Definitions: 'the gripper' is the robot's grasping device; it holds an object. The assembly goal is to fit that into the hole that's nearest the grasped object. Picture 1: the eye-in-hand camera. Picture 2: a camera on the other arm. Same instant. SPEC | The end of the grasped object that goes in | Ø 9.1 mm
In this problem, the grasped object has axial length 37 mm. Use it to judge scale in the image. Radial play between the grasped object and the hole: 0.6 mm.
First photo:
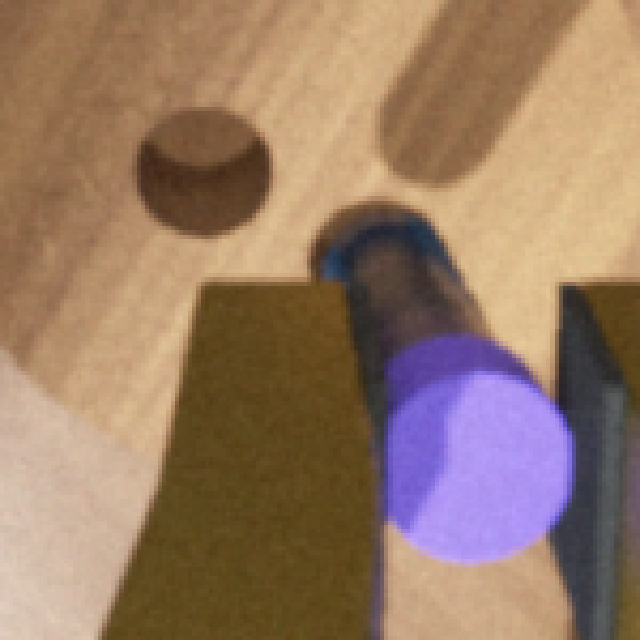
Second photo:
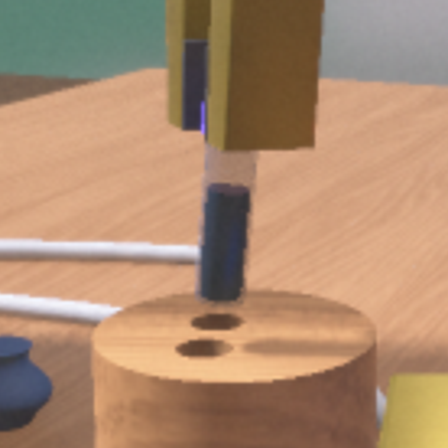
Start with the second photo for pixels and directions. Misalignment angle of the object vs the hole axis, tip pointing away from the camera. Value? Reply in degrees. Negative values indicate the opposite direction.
0.9

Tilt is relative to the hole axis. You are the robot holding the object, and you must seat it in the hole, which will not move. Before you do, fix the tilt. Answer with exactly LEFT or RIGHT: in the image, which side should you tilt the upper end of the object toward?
LEFT

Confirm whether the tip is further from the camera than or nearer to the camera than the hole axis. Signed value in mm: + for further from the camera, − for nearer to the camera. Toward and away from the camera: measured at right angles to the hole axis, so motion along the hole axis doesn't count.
1.1

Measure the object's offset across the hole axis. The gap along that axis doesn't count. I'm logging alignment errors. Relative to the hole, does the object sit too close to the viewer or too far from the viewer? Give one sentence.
It sits too far from the viewer.
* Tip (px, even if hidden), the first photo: [386, 268]
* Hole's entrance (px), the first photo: [377, 263]
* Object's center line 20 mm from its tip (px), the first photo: [429, 365]
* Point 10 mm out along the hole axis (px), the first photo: [388, 317]
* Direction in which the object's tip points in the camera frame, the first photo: [-0.05, -0.21, 0.98]
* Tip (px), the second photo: [219, 300]
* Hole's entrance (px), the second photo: [204, 348]
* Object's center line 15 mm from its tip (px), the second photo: [226, 218]
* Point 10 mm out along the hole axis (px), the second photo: [203, 294]
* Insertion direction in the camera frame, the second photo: [-0.01, 0.97, 0.26]
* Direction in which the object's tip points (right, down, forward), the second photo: [-0.11, 0.96, 0.26]
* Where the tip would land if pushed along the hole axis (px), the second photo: [220, 345]
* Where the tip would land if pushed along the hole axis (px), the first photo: [376, 224]

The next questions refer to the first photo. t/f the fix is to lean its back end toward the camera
false
